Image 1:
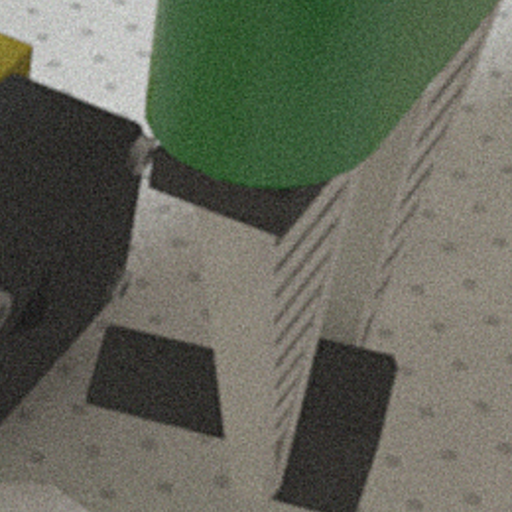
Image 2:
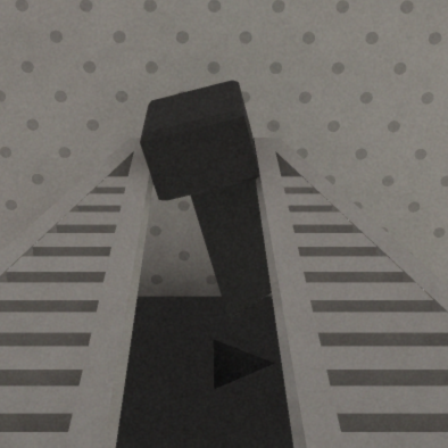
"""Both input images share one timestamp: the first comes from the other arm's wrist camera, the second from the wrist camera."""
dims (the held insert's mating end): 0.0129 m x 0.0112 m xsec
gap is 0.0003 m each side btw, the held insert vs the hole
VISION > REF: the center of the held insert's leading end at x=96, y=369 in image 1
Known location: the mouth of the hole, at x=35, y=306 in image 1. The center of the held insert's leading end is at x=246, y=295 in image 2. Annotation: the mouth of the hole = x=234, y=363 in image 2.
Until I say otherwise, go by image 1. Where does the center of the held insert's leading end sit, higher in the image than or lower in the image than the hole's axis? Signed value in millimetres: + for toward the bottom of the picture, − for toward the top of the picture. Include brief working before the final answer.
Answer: Tip at x=96, y=369, hole at x=35, y=306
Gap along the axis ≈ 12.5 mm
Pushed straight in, it lands at x=24, y=334
Its miss has a component of 30.1 px toward the bottom of the picture
Scale that way ≈ 6.58 px/mm
Offset = 30.1 / 6.58 = 4.6 mm
Final answer: 4.6
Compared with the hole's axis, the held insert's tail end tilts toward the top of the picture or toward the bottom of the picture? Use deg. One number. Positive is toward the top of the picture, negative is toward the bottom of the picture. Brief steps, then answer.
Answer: Tip at x=96, y=369
30 mm back along its center line: x=301, y=420
If it were straight, that would be at x=282, y=459
The difference has a component of 42.8 px toward the top of the picture
At about 7.03 px/mm, that's 42.8 / 7.03 = 6.1 mm
Its tail end leans asin(6.1 / 30) = 12° that way, so its tip points toward the bottom of the picture
Final answer: 12
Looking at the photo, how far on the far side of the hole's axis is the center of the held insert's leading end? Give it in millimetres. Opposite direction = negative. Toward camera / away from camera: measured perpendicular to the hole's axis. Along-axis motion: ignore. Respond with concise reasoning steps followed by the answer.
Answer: Image 1: tip at x=96, y=369, hole at x=35, y=306
Image 2: tip at x=246, y=295, hole at x=234, y=363
Let g be the gap along the axis, d the offset away from image 1's camera, and s the offset downward in image 1
s ≈ 4.6 mm
In image 1 it looks 12.3 mm out along the axis: 0.95 g + 0.32 d = 12.3
In image 2 it looks 2.2 mm across the axis (right is positive): -0.71 d + 0.71 s = 2.2
Solving: g = 12.4 mm, d = 1.5 mm
Final answer: 1.5
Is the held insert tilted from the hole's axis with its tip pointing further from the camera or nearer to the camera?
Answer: nearer
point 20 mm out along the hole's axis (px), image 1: x=153, y=362
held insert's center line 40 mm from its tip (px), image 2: x=191, y=107
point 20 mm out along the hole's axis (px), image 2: x=235, y=274
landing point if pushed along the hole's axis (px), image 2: x=245, y=348
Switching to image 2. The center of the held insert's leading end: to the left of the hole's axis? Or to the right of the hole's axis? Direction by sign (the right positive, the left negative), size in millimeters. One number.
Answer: 2.1
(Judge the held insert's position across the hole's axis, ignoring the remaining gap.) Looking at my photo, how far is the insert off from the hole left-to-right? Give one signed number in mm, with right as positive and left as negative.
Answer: +2.1 mm
